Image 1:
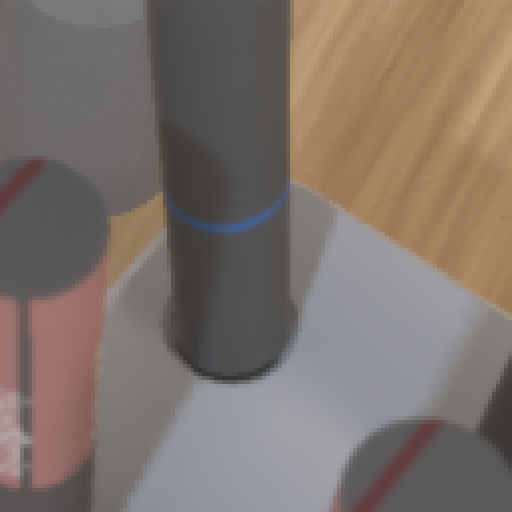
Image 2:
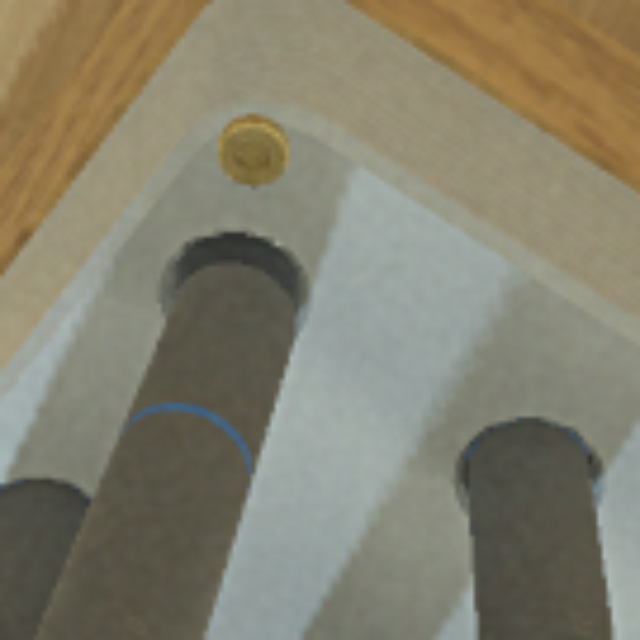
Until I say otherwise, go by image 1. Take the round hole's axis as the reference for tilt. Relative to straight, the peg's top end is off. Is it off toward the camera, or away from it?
away
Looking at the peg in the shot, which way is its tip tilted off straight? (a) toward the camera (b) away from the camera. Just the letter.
a
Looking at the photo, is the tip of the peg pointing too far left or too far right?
It's pointing too far right.
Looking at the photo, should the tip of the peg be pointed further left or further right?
It should be pointed further left.
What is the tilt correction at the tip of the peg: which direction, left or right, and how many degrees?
Left, 7°
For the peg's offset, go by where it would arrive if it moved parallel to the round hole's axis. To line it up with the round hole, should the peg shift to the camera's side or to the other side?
the other side
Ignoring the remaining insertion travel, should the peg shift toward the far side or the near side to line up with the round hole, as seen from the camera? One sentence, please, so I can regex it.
It should shift toward the far side.
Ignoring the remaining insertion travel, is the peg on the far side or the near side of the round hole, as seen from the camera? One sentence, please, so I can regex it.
It is on the near side.
